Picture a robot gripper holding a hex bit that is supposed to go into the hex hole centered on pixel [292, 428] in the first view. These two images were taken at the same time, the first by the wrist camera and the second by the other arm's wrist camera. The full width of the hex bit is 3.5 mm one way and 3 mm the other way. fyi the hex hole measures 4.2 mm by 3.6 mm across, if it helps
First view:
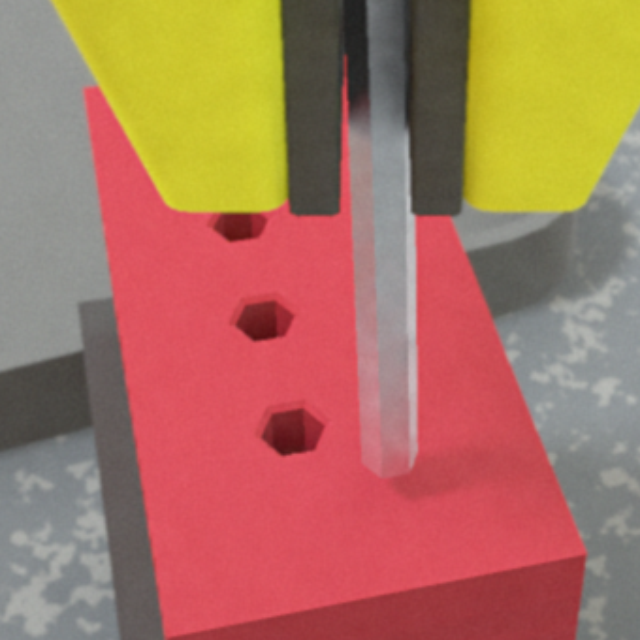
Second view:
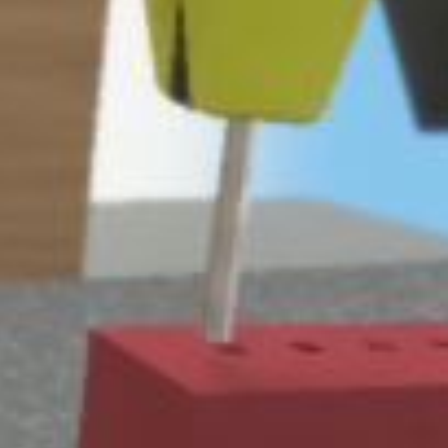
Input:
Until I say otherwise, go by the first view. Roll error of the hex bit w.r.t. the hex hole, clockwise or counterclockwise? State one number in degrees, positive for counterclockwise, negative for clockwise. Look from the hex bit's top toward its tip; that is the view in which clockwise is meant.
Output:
1
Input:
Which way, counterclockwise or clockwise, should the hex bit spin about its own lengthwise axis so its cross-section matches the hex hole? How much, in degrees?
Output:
1° clockwise
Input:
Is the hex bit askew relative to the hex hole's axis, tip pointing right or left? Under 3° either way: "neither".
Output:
neither
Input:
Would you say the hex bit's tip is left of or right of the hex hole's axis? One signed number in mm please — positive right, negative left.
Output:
6
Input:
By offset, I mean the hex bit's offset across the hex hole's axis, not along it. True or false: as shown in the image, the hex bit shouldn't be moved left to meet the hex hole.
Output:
False
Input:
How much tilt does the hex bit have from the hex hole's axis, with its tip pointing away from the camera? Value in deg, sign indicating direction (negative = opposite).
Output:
-2
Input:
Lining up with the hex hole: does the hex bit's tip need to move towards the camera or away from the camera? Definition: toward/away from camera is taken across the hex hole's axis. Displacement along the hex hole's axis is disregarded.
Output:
away
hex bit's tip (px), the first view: (389, 459)
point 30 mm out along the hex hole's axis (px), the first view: (273, 40)
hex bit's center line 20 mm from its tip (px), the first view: (383, 203)
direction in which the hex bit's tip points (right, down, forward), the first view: [0.02, 0.80, 0.61]
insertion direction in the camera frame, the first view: [0.00, 0.78, 0.63]
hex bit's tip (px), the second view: (213, 341)
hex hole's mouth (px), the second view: (232, 348)
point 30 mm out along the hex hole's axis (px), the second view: (261, 84)
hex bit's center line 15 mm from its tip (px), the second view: (231, 204)
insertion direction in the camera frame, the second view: [-0.10, 0.99, 0.07]
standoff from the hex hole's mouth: 2 mm
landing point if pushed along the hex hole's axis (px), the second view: (210, 362)
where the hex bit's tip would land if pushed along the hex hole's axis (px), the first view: (389, 484)
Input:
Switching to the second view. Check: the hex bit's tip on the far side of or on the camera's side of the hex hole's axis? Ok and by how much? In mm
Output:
7 mm to the camera's side
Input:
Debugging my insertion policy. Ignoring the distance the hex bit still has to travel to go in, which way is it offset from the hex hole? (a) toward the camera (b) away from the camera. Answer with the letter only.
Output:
a
